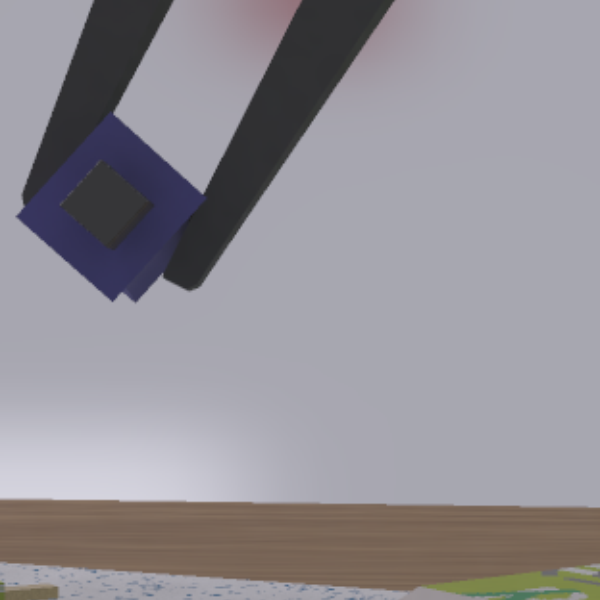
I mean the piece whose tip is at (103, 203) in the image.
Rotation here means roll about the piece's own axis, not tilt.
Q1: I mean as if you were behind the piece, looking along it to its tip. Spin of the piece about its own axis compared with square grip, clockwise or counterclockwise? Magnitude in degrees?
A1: 15° counterclockwise

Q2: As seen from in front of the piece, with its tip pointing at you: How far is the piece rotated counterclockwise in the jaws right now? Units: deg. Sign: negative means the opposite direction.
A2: -15

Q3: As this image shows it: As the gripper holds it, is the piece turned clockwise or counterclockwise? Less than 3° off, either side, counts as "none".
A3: Clockwise
